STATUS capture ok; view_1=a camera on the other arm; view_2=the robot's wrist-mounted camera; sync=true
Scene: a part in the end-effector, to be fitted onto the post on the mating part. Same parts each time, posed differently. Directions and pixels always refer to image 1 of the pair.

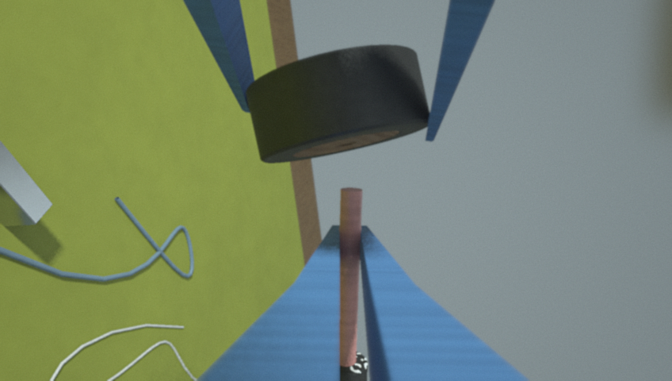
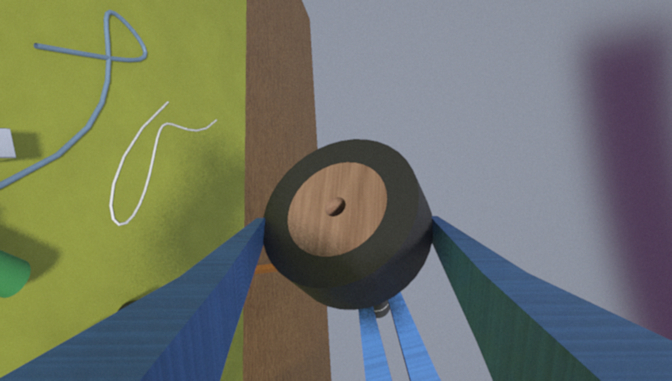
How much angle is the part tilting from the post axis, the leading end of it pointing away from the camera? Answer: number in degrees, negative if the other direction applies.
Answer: -11
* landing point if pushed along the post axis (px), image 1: (344, 187)

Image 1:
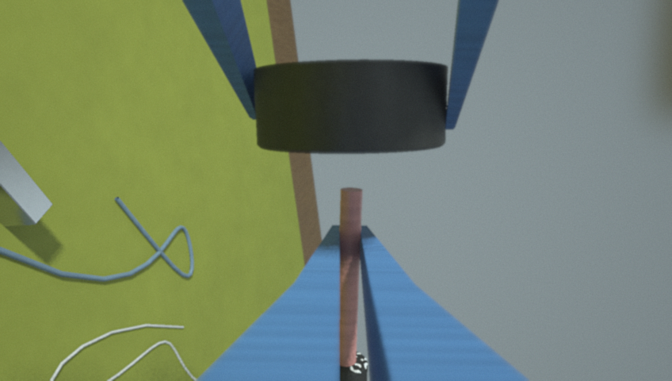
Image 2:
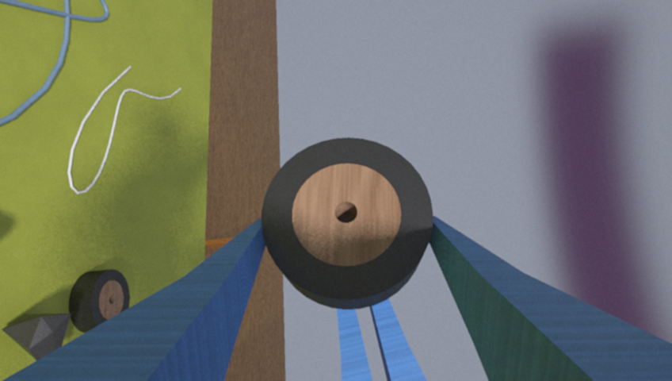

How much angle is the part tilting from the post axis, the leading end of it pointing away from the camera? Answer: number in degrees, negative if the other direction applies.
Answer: -1
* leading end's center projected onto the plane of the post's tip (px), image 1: (348, 193)

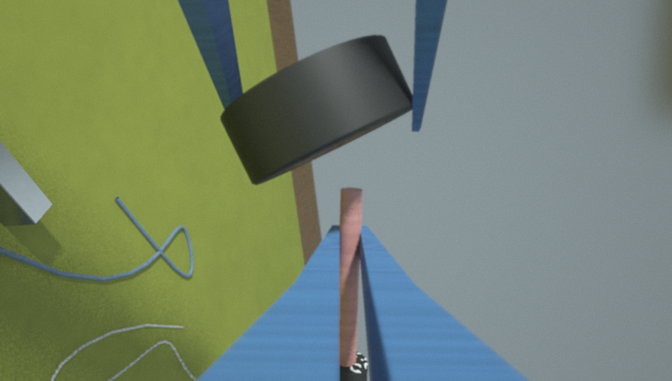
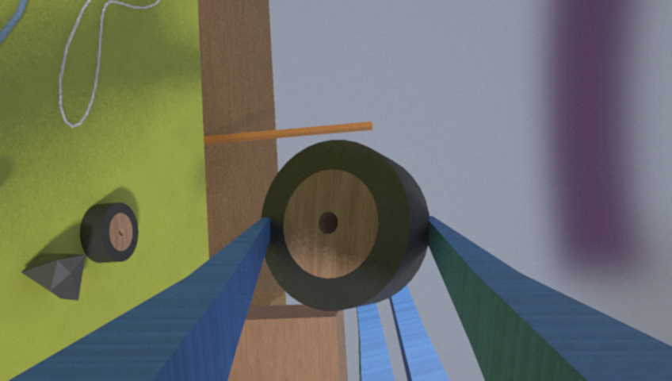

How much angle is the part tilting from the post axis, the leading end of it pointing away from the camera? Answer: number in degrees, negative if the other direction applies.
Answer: -7
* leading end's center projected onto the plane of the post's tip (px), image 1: (334, 190)

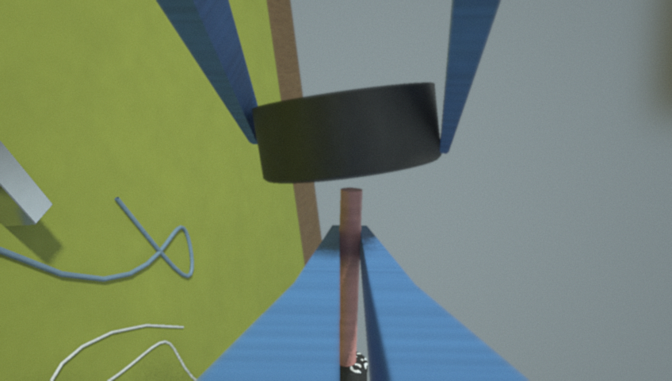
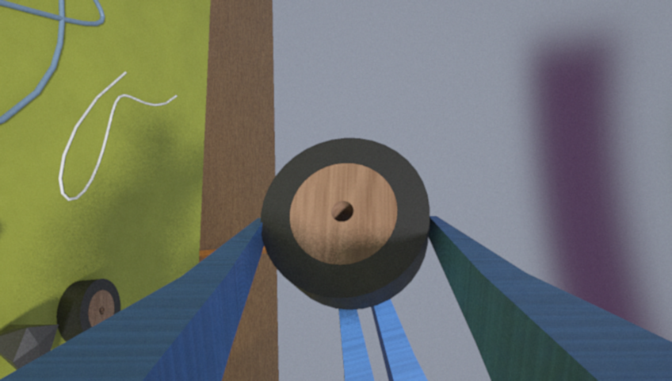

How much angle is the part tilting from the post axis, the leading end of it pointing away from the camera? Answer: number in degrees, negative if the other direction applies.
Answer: -2
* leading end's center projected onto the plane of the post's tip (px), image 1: (350, 190)

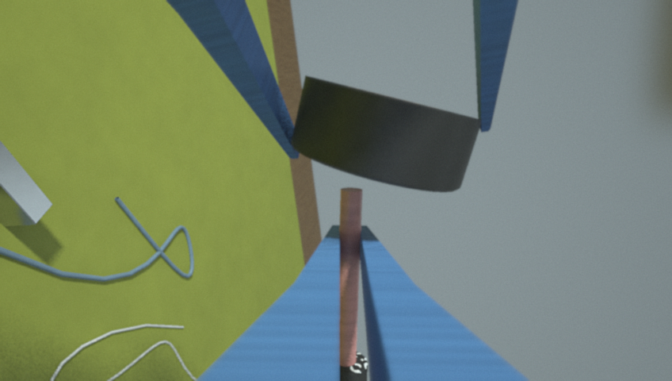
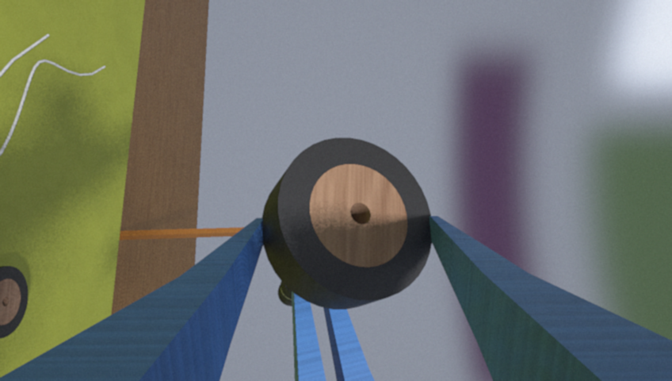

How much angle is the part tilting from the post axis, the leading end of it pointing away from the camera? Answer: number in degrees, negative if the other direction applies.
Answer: 2
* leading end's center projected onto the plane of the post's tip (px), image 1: (373, 188)

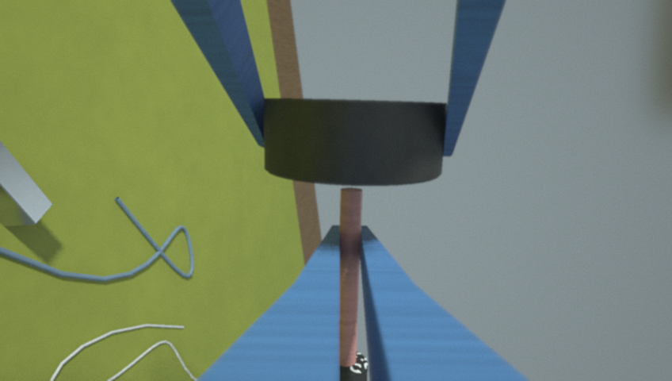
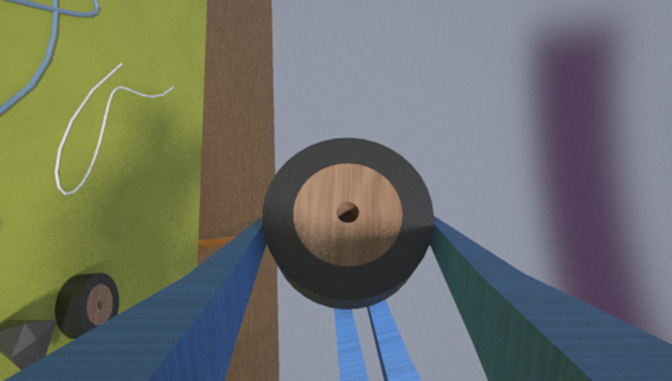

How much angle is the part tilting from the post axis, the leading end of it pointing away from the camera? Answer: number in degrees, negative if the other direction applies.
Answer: 0
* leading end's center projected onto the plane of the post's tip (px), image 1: (351, 189)
